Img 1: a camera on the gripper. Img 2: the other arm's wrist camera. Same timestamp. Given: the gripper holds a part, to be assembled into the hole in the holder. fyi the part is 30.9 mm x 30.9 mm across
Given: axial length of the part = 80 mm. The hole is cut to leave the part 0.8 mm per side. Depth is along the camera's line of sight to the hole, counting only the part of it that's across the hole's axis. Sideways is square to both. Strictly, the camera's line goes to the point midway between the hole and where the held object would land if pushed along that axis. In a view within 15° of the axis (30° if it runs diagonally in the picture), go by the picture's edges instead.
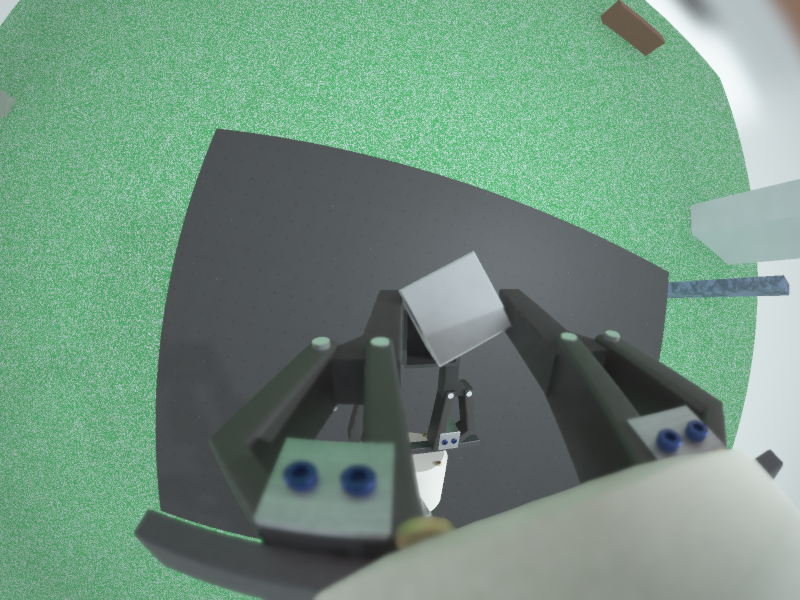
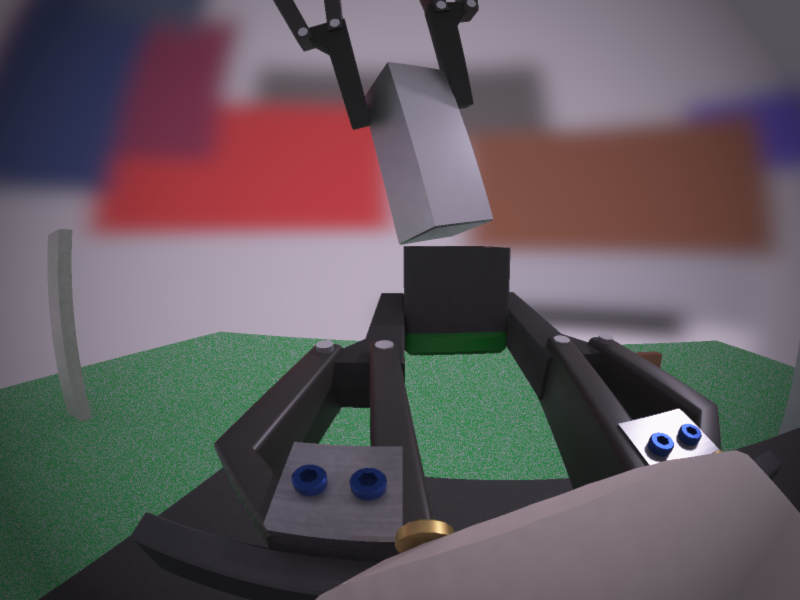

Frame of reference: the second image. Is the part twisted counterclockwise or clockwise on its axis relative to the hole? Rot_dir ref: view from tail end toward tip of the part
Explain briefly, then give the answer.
Across its tip, its midline runs from (417, 237) to (470, 229)
Matched to the hole, that would run from (412, 240) to (477, 225)
So it's rolled about 28° counterclockwise
Answer: Counterclockwise

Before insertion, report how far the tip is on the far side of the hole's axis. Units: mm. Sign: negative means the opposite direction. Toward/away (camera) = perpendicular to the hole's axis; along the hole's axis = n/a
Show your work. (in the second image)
The second image: tip at (445, 232), hole at (451, 246)
The first image: tip at (436, 311), hole at (432, 338)
Let g be the gap along the axis, d the offset away from the second image's camera, and s the offset to the right in the second image
s ≈ -2.4 mm
In the second image it looks 5.9 mm out along the axis: 1.0 g + 0.01 d = 5.9
In the first image it looks -14.9 mm across the axis (down is positive): -0.91 d - 0.41 s = -14.9
Solving: g = 5.7 mm, d = 17.5 mm
Answer: 17.5

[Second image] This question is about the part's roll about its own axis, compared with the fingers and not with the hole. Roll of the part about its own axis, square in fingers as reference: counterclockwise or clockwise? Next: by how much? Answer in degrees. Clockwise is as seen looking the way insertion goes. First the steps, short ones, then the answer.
Across its tip, its midline runs from (417, 237) to (470, 229)
Square in the fingers, that would run from (412, 240) to (477, 225)
So it's rolled about 28° counterclockwise
Answer: Counterclockwise, 28°

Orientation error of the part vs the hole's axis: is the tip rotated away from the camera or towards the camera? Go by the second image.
Towards

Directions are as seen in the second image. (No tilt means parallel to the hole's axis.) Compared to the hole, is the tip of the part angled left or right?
Right.
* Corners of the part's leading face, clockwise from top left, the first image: (403, 301), (446, 278), (469, 321), (426, 345)
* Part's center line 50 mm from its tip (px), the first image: (447, 310)
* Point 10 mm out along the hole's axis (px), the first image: (437, 341)
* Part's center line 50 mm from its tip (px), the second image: (417, 132)
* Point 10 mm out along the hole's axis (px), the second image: (451, 220)
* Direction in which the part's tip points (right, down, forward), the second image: [0.24, 0.97, 0.04]
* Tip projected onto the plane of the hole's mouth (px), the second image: (445, 245)
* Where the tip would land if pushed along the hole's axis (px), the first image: (433, 310)
